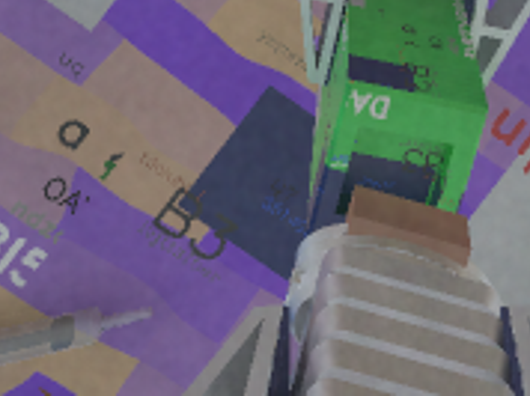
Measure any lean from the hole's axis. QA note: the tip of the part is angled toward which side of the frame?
Right

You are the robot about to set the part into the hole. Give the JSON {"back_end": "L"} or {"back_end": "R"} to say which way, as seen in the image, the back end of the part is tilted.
{"back_end": "L"}

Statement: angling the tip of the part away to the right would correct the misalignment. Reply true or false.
false

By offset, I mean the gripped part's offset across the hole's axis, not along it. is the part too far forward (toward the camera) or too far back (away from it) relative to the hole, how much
too far forward, 8.7 mm

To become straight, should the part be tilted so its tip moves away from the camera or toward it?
It should be tilted so its tip moves toward the camera.
